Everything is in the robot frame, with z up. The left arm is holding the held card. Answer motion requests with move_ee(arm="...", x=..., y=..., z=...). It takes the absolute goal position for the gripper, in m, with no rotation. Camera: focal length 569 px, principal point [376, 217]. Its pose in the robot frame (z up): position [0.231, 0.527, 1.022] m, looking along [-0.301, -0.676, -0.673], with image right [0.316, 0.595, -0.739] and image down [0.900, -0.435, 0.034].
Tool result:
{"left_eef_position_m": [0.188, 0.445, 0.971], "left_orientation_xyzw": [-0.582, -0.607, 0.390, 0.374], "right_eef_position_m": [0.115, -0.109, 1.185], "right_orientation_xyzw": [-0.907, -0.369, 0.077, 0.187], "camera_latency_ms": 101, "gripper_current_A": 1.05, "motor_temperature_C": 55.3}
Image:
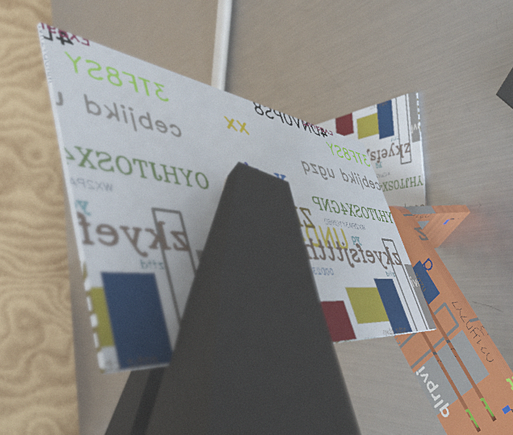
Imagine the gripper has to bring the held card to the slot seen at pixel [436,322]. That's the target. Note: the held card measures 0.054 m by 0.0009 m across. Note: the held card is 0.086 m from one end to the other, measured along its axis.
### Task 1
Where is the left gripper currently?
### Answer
[0.188, 0.445, 0.971]

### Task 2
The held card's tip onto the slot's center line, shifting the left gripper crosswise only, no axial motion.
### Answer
move_ee(arm="left", x=0.213, y=0.442, z=0.971)

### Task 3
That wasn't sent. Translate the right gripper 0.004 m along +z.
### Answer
move_ee(arm="right", x=0.115, y=-0.109, z=1.189)
